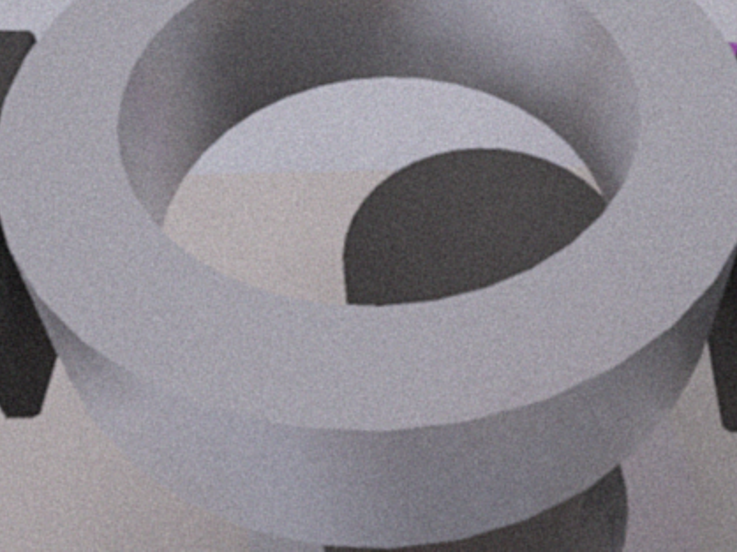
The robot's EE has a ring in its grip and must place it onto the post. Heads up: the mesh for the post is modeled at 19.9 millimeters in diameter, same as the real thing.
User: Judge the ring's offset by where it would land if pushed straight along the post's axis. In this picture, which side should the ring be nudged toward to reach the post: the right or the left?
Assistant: It should be nudged toward the right.
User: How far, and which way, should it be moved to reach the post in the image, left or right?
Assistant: 6.6 mm right
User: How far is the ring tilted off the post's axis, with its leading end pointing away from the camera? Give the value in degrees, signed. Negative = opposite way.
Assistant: 0
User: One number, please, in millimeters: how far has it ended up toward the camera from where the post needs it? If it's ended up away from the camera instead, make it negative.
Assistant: +2.1 mm
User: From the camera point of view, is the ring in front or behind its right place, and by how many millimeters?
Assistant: In front, 2.1 mm
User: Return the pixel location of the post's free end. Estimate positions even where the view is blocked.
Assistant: [487, 252]
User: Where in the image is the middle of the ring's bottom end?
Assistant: [387, 230]
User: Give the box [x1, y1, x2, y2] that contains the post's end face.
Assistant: [343, 148, 632, 378]
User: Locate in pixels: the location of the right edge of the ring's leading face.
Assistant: [710, 233]
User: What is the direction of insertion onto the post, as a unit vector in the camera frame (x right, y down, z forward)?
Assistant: [-0.01, 0.70, 0.72]
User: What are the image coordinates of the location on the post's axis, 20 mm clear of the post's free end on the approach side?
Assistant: [501, 27]
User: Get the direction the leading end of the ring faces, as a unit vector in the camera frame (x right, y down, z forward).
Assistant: [-0.01, 0.70, 0.72]
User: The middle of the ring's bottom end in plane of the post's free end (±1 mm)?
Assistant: no
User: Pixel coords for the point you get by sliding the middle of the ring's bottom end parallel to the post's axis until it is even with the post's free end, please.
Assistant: [389, 275]
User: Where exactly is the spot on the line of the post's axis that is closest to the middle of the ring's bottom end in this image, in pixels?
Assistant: [490, 206]
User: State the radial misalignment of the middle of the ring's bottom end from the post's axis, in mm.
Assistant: 6.9
